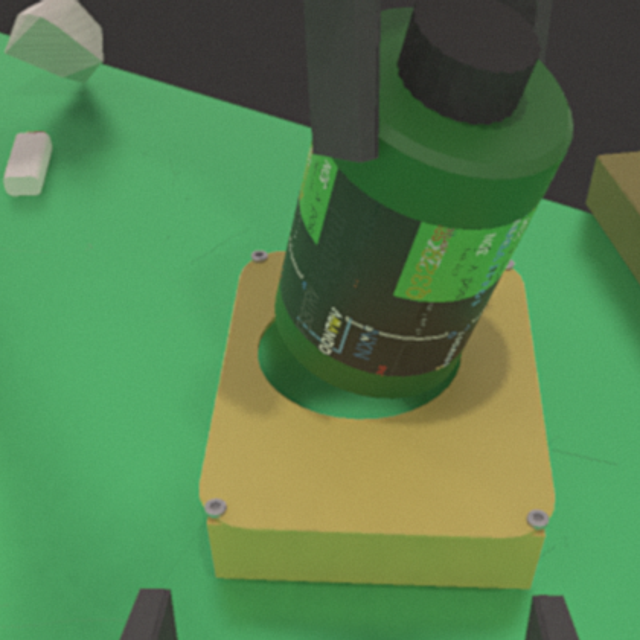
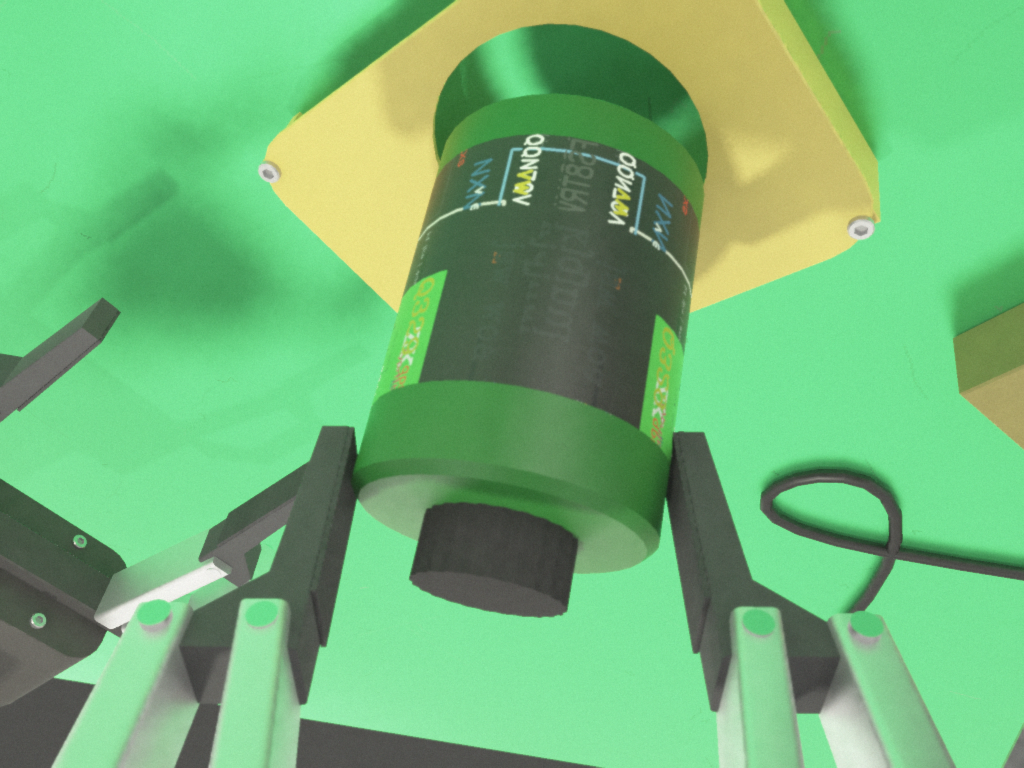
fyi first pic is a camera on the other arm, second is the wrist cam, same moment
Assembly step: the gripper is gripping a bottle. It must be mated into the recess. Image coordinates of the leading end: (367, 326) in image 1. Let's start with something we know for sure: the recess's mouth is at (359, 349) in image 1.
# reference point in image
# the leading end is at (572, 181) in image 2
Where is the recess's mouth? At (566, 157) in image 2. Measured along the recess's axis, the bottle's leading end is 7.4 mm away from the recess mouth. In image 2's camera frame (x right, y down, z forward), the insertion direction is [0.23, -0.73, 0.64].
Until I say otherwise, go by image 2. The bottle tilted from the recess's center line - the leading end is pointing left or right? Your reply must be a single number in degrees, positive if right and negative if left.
-5
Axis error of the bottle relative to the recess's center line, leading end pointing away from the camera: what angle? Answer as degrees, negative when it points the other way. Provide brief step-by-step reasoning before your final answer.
Leading end at (572, 181)
50 mm back along its center line: (529, 389)
If it were straight, that would be at (520, 345)
The difference has a component of 47.1 px away from the camera
At about 3.55 px/mm, that's 47.1 / 3.55 = 13.3 mm
Its rear end leans asin(13.3 / 50) = 15° that way, so its leading end points towards the camera
=> -15
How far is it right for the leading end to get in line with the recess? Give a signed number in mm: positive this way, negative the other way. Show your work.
Leading end at (572, 181), recess at (566, 157)
Gap along the axis ≈ 7.4 mm
Pushed straight in, it lands at (578, 161)
Its miss has a component of 12.6 px right
Scale that way ≈ 4.56 px/mm
Offset = 12.6 / 4.56 = 2.8 mm
=> -2.8
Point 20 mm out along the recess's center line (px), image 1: (360, 292)
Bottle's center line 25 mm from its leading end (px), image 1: (391, 262)
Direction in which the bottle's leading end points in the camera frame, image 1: [-0.24, 0.47, 0.85]
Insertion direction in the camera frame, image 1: [-0.01, 0.63, 0.78]
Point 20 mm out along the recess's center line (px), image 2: (548, 212)
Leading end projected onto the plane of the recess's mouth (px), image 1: (367, 346)
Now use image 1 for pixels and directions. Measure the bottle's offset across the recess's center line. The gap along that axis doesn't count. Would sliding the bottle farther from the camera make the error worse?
Yes
